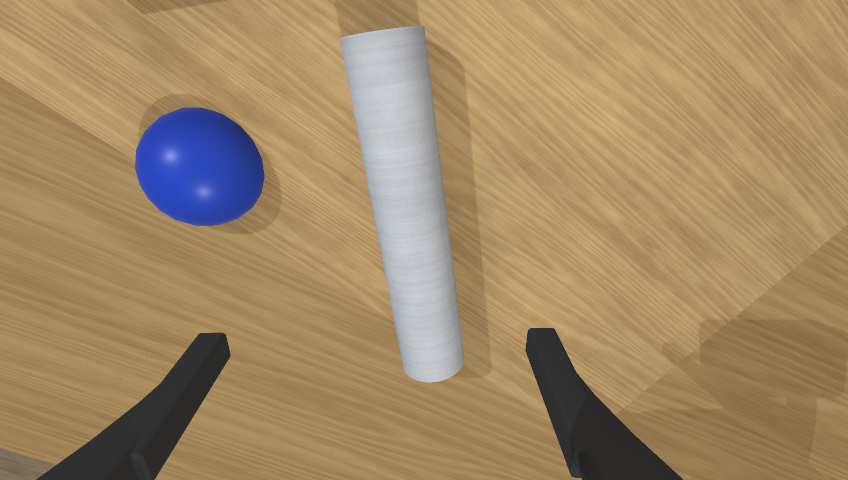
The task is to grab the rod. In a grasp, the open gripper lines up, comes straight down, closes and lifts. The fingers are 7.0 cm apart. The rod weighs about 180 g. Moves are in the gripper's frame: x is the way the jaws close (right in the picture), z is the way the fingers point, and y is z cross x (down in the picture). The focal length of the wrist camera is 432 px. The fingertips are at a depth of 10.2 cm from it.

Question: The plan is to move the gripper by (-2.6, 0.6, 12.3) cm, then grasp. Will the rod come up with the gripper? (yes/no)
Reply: no

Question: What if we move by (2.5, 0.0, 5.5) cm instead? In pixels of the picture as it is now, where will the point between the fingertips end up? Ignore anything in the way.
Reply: (462, 245)

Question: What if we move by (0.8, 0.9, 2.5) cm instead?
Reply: (414, 315)

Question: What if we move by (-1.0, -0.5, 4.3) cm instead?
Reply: (357, 248)

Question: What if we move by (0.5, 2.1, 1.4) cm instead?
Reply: (403, 374)
